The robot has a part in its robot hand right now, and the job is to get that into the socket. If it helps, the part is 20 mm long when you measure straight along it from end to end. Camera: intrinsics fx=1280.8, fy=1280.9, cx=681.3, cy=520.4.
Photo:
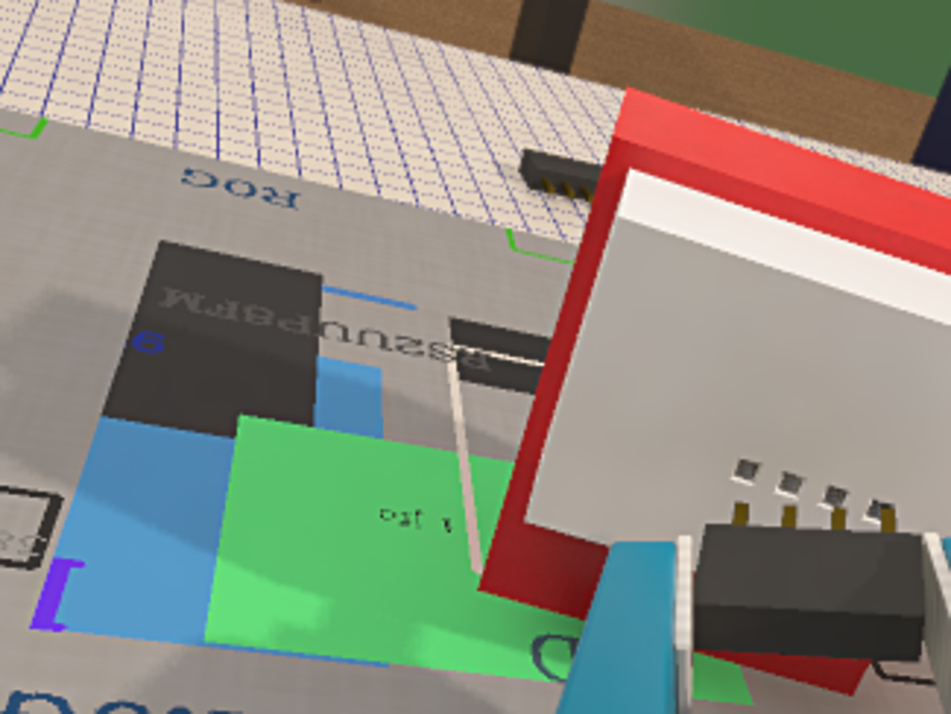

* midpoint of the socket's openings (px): [812, 492]
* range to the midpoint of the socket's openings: 13.9 cm
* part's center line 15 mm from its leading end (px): [808, 599]

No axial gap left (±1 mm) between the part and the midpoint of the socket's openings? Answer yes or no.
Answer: no

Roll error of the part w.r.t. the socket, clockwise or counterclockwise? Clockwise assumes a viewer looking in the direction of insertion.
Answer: counterclockwise
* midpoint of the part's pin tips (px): [814, 511]
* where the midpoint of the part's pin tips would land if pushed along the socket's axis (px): [812, 492]
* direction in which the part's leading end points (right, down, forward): [0.13, -0.56, 0.82]

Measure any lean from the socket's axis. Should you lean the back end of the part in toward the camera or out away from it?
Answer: toward

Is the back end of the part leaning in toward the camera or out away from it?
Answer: away

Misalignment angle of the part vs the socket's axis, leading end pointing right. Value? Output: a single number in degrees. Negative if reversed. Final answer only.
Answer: 6.4

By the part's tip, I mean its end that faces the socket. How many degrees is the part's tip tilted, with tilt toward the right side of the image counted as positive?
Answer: 6.4°
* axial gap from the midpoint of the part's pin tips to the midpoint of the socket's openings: 4.2 mm
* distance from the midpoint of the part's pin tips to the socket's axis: 0.1 mm
